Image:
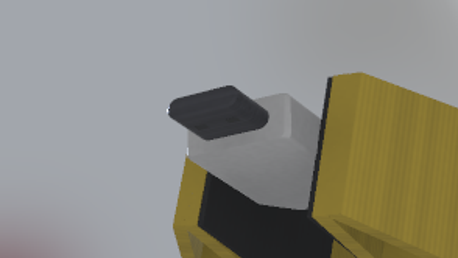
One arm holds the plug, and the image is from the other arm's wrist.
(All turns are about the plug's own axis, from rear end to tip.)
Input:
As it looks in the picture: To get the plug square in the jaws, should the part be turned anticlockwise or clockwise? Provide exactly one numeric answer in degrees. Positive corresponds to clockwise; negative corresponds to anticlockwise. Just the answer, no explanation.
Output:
6.4
